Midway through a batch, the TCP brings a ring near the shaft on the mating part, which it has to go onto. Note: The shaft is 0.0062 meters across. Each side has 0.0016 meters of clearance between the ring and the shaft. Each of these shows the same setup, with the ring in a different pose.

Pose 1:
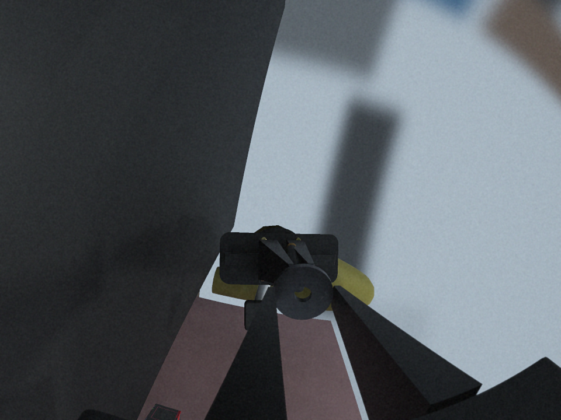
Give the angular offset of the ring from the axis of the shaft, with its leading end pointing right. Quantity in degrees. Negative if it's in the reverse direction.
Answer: 3

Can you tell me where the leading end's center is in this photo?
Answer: (302, 290)

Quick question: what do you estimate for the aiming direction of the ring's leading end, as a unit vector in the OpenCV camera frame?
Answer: [0.04, -0.16, 0.99]

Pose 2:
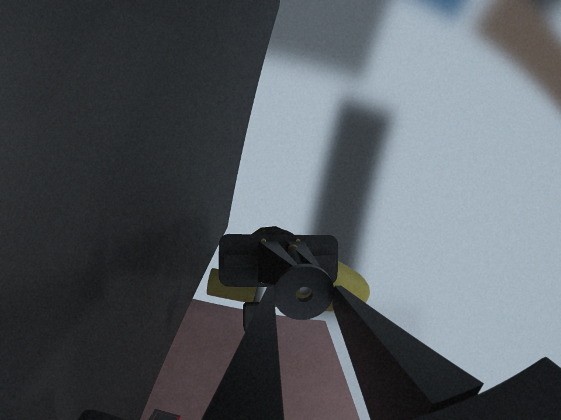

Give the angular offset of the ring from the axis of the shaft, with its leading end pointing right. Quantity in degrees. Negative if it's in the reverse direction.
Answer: 0

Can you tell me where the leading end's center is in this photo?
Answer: (303, 290)

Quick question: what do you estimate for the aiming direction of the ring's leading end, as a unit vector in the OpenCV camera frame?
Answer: [-0.05, -0.15, 0.99]

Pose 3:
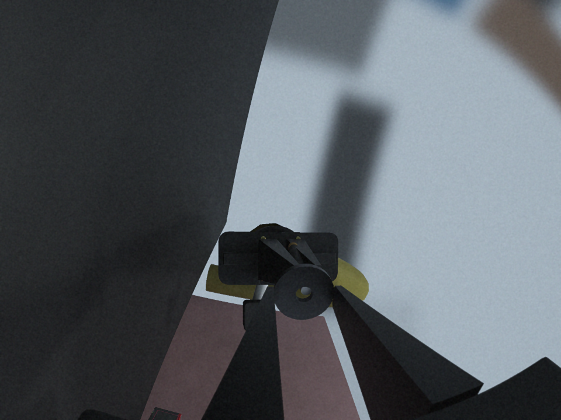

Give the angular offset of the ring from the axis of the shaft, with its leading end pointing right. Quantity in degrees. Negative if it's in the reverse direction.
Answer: 0

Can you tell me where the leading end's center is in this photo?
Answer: (303, 290)

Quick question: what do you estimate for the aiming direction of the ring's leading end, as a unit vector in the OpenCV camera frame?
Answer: [-0.04, -0.16, 0.99]

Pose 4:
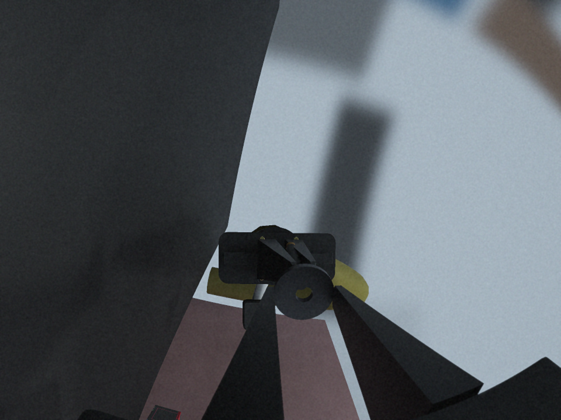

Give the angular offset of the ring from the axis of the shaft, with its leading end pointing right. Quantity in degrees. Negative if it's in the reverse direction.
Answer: 0

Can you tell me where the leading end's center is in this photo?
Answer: (303, 290)

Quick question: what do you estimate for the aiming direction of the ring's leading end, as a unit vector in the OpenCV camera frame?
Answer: [-0.04, -0.16, 0.99]

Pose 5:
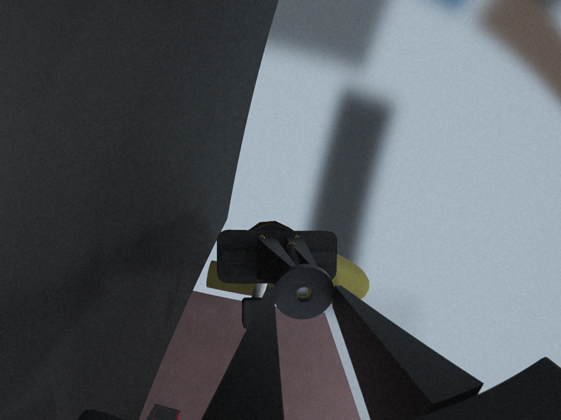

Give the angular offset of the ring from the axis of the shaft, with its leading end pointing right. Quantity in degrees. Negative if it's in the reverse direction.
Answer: 1

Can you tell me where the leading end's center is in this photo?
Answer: (303, 290)

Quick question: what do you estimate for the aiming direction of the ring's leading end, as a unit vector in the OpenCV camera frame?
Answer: [-0.02, -0.19, 0.98]

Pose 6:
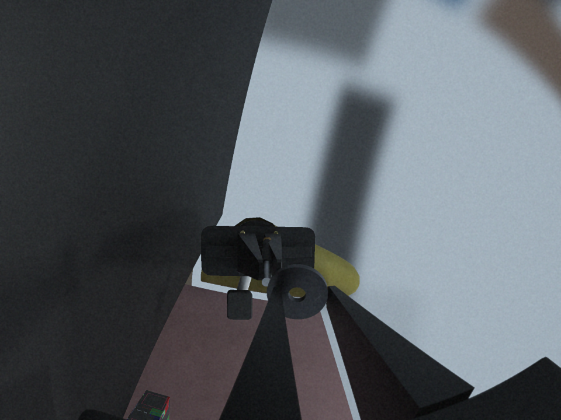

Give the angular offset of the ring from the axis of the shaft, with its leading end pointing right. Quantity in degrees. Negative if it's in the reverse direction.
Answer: 9

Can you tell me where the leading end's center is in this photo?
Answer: (297, 290)

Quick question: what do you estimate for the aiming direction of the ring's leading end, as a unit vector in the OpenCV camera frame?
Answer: [0.12, -0.20, 0.97]
